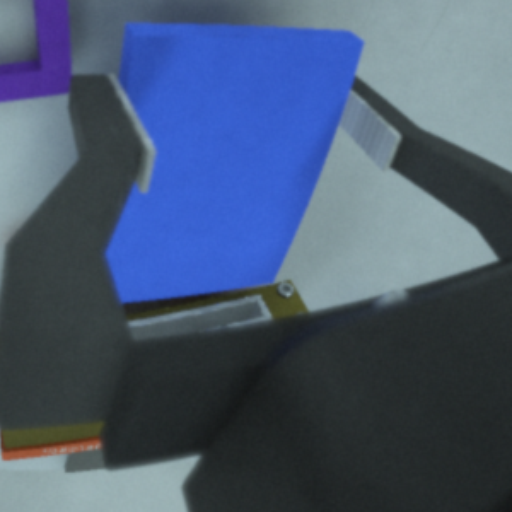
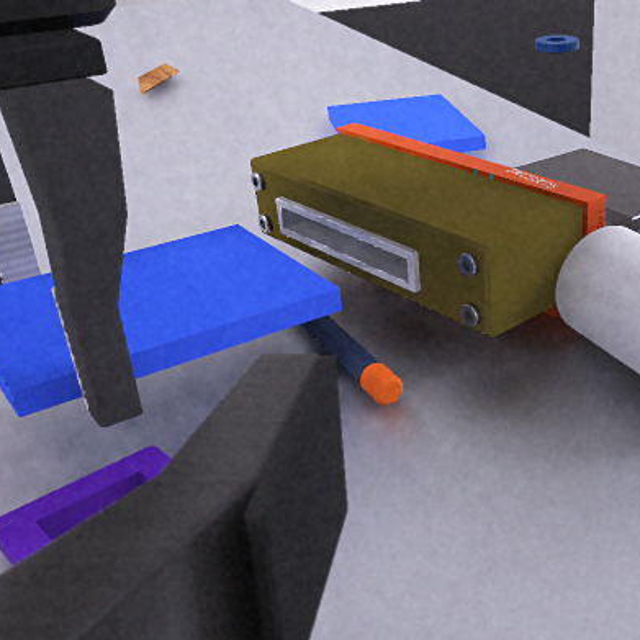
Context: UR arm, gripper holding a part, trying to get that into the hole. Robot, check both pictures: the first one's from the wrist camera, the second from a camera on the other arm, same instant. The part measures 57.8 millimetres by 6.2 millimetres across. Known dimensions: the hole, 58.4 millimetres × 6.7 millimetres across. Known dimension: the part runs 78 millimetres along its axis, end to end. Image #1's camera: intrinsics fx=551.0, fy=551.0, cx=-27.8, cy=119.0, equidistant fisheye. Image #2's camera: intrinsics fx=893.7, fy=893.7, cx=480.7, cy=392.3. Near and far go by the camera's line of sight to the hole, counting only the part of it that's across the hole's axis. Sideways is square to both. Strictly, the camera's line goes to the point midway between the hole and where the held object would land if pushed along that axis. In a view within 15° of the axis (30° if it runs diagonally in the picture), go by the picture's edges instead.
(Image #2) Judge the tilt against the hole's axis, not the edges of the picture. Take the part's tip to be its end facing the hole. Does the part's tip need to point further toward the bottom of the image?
No

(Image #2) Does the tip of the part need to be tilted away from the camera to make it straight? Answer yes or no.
yes

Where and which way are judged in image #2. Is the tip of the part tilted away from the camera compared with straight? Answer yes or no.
no

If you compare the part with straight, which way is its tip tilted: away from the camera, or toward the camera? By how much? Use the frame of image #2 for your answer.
Toward the camera, 5.2 degrees
